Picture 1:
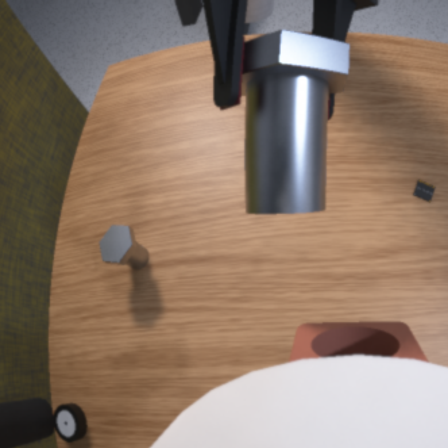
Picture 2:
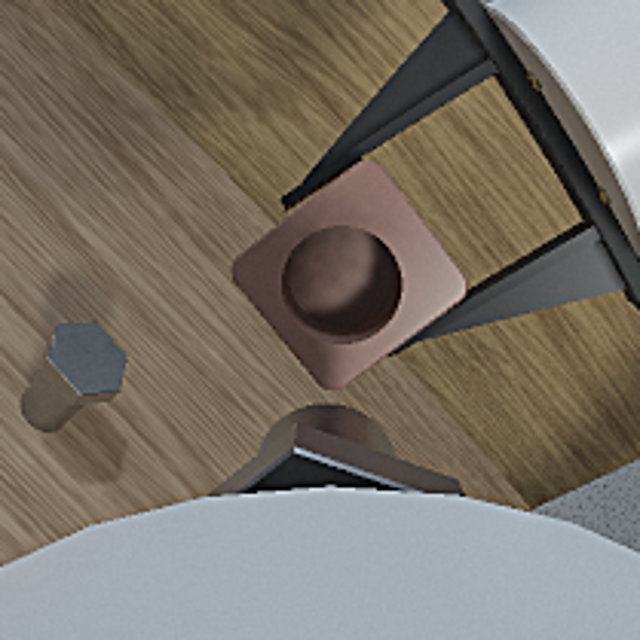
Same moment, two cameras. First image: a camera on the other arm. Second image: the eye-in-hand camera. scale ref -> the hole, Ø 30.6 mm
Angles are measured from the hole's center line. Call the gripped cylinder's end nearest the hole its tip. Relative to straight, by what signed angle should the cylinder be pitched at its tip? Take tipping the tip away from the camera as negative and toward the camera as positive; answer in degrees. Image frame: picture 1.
+3°
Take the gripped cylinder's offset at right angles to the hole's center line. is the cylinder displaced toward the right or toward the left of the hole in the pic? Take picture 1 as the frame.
toward the left
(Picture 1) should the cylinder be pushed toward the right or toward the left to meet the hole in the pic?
toward the right
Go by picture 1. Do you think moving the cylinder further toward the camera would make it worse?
No
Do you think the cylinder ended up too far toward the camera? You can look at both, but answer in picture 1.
No
